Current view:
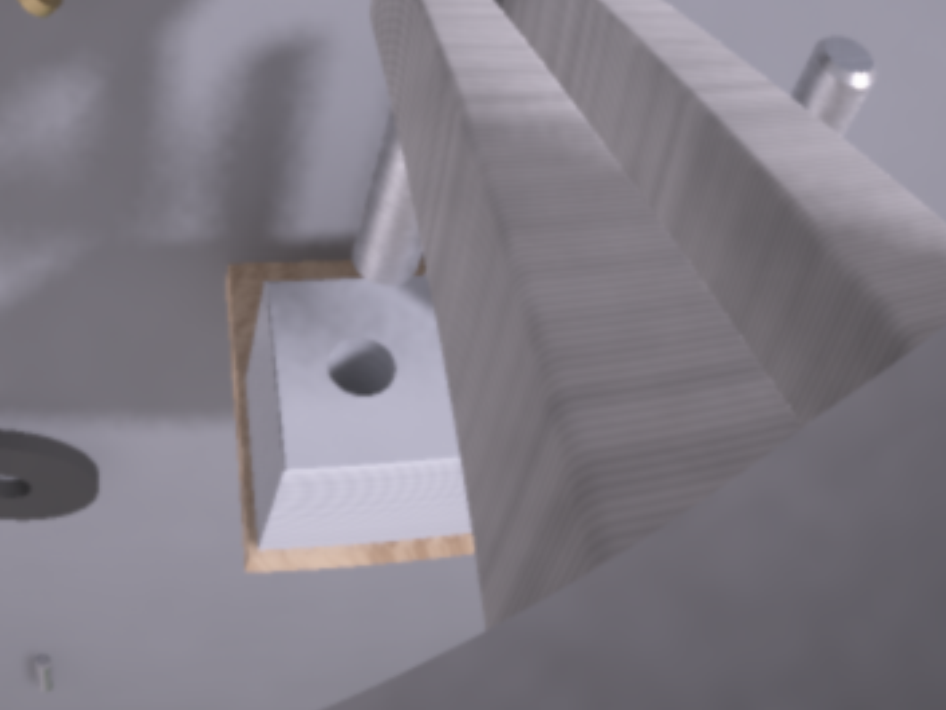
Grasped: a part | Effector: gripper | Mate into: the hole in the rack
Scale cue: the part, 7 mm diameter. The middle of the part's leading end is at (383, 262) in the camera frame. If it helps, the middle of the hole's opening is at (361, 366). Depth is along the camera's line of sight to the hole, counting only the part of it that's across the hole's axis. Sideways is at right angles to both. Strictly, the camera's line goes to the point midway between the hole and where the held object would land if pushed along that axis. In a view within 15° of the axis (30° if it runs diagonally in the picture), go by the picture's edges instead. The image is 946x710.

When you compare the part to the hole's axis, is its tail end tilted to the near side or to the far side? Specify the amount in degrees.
0 degrees
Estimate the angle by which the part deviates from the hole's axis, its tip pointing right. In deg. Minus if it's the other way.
0
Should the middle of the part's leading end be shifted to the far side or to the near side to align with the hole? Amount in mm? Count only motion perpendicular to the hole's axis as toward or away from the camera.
3.6 mm to the near side
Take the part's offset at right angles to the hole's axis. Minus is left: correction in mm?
1.4 mm
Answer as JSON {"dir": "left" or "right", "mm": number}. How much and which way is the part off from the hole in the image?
{"dir": "left", "mm": 1.4}
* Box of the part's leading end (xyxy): [358, 242, 409, 283]
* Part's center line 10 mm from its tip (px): (402, 202)
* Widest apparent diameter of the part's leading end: 51 px
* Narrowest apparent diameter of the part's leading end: 40 px
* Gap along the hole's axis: 15.1 mm
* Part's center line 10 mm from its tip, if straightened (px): (402, 202)
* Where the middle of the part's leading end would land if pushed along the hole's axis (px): (358, 338)
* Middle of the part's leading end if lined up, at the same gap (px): (387, 292)
